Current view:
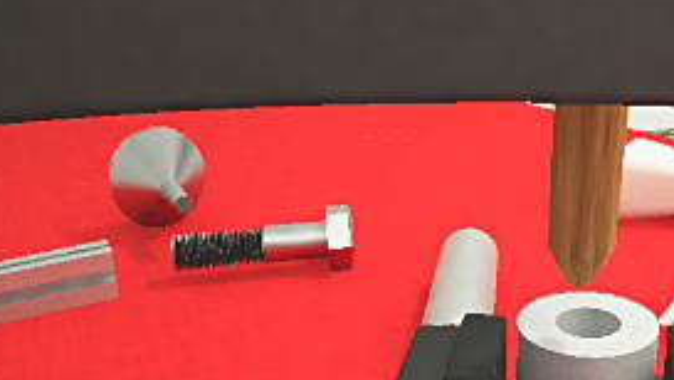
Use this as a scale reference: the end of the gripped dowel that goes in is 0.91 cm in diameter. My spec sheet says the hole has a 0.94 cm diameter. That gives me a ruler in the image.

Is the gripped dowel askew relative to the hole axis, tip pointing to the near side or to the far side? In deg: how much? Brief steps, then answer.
If it were straight, the gripped dowel would be seen about 66° from end-on
It's seen about 58° from end-on
Its back end leans 66 - 58 = 8° to the near side, so its tip points to the far side
So: Far side, 8°
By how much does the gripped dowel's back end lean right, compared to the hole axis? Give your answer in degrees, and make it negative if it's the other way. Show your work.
Tip at [578, 278]
20 mm back along its center line: [588, 141]
If it were straight, that would be at [585, 135]
The difference has a component of 3.2 px right
At about 7.97 px/mm, that's 3.2 / 7.97 = 0.4 mm
Its back end leans asin(0.4 / 20) = 1° that way, so its tip points left
So: +1
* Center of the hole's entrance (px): [588, 322]
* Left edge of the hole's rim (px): [554, 320]
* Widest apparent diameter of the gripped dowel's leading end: 30 px
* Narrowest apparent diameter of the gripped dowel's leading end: 15 px
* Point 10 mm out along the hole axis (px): [592, 256]
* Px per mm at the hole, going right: 7.2
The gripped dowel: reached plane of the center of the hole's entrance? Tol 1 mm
No
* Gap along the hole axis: 7.0 mm
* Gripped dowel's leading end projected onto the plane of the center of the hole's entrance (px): [575, 324]
